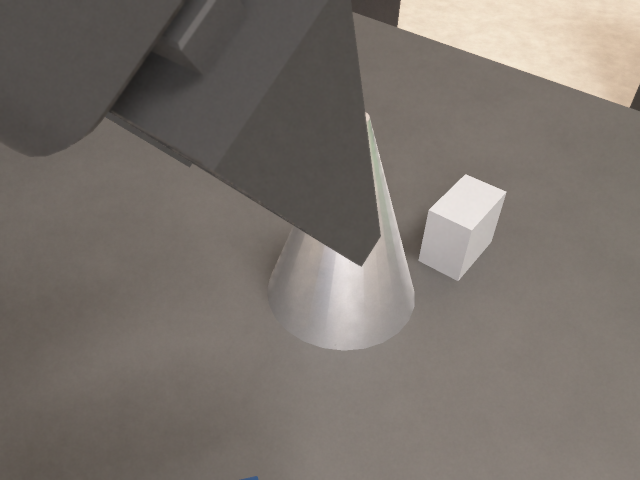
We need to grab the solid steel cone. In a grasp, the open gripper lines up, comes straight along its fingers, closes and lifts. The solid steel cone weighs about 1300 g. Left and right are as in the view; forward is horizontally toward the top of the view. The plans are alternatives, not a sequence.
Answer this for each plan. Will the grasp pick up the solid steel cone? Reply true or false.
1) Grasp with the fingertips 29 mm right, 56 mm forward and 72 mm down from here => false
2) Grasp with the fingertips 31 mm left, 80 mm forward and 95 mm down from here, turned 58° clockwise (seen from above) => false
